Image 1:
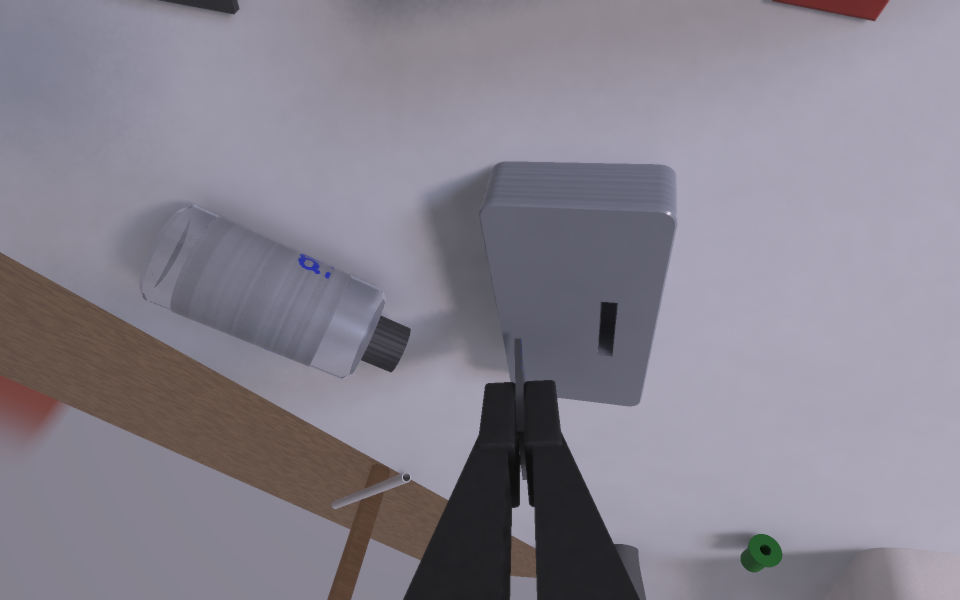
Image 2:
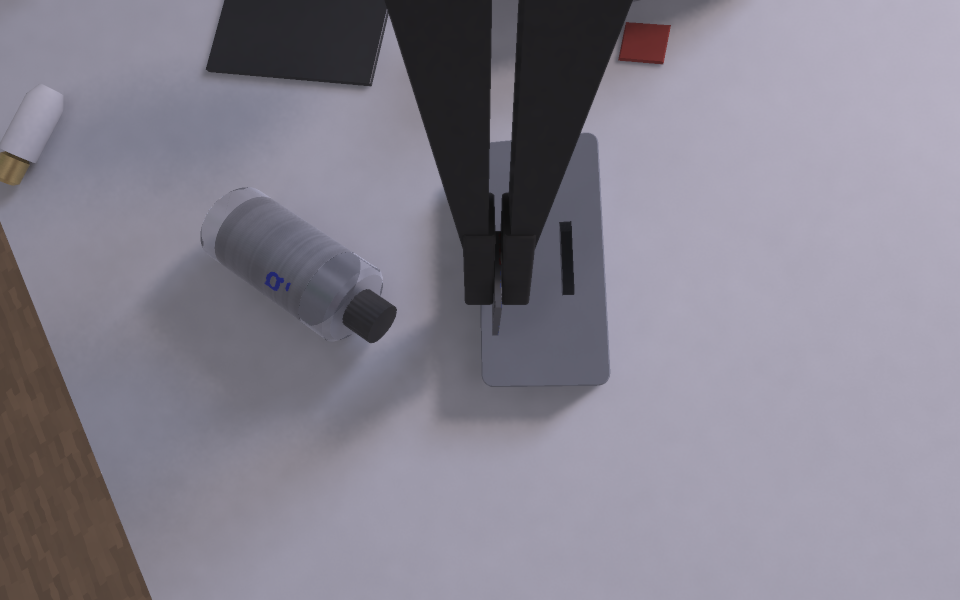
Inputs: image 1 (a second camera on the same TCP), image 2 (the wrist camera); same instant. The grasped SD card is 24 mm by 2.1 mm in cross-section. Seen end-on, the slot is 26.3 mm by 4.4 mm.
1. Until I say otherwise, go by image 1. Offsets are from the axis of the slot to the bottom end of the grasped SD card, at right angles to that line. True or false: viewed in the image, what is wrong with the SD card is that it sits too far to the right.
False
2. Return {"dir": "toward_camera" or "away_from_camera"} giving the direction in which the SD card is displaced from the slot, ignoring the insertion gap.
{"dir": "away_from_camera"}
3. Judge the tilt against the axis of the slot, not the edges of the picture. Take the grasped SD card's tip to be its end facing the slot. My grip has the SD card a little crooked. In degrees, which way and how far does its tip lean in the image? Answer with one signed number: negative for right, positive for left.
10°
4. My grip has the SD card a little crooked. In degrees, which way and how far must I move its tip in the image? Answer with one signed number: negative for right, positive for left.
-10°
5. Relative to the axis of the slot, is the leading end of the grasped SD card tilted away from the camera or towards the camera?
Away
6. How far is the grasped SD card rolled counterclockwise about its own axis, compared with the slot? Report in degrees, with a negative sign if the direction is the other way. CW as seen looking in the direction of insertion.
0
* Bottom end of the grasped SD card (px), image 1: (520, 364)
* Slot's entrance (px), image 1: (606, 330)
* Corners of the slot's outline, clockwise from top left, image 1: (600, 301), (617, 302), (612, 356), (597, 354)
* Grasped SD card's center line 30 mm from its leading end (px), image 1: (523, 451)
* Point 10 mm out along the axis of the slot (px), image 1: (604, 361)
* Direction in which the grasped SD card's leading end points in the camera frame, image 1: [0.03, -0.68, 0.73]
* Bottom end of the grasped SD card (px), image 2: (494, 302)
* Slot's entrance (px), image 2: (566, 257)
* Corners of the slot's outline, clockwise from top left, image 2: (558, 222), (571, 221), (574, 294), (561, 295)
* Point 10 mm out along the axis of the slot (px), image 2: (565, 251)
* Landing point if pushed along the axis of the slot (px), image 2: (497, 304)
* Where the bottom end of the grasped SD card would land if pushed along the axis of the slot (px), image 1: (523, 350)
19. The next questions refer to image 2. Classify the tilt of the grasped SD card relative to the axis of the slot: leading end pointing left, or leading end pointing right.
Left
